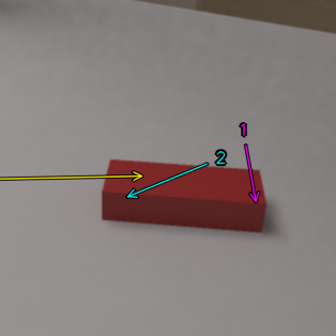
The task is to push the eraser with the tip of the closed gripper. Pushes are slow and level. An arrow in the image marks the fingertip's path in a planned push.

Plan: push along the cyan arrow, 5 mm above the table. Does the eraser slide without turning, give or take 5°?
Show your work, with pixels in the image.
The push goes from (207, 163) to (127, 196).
In the image, it goes mostly left.
The center of mass is at (182, 194).
The push's line passes above the center of mass.
Pushing left, above the center of mass, turns it counterclockwise.
Answer: No
